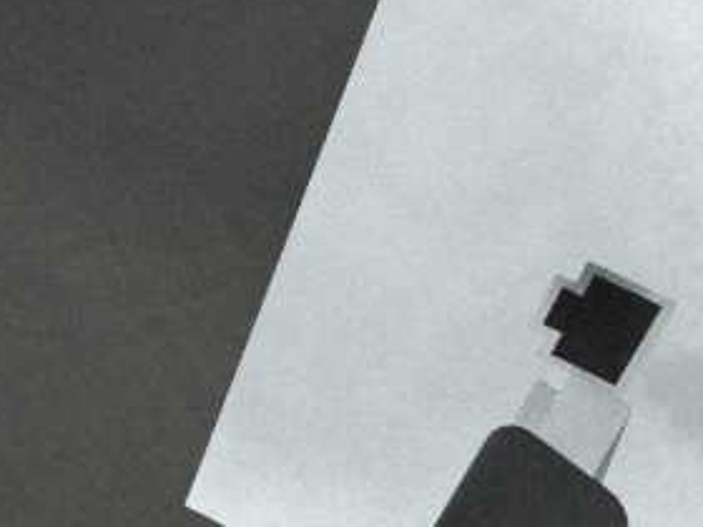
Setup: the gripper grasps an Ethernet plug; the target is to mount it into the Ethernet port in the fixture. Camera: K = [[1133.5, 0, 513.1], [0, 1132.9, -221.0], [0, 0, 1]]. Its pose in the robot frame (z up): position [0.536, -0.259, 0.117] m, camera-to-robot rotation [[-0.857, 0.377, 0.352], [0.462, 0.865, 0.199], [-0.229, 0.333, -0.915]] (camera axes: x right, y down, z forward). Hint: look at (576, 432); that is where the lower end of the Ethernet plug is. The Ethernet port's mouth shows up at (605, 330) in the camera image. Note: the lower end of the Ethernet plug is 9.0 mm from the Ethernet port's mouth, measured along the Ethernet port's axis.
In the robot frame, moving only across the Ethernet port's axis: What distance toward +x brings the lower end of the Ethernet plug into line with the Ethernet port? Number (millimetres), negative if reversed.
-3.0
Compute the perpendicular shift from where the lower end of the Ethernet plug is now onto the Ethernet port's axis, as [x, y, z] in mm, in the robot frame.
[-3.0, -2.8, 0.0]
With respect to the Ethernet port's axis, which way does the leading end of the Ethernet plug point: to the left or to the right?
Right
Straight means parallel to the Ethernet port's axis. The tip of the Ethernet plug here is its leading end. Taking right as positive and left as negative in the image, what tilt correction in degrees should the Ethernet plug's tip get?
-9°
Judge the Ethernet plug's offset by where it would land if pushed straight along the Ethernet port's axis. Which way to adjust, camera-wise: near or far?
Near.
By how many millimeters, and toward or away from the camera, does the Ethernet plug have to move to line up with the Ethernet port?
4.0 mm toward the camera.
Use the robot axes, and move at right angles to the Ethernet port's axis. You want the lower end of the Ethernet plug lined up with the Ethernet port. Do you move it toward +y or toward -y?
-y
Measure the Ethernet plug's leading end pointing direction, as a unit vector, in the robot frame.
[0.02, 0.30, -0.95]
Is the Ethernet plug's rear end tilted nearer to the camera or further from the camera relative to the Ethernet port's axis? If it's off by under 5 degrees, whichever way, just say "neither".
Nearer
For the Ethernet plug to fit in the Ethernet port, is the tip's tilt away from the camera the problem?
Yes
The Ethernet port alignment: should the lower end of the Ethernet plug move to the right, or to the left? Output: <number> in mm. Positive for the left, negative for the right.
-0.8
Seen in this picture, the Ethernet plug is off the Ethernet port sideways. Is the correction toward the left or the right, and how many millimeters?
Toward the right, 0.8 mm
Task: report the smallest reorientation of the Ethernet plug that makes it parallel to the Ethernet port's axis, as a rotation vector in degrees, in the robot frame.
[-17, 1, 0]
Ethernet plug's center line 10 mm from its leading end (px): (543, 499)
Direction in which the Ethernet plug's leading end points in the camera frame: [0.34, -0.05, 0.94]
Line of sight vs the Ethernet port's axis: 46 degrees
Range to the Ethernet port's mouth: 12.9 cm
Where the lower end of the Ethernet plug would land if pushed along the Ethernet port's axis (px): (591, 357)
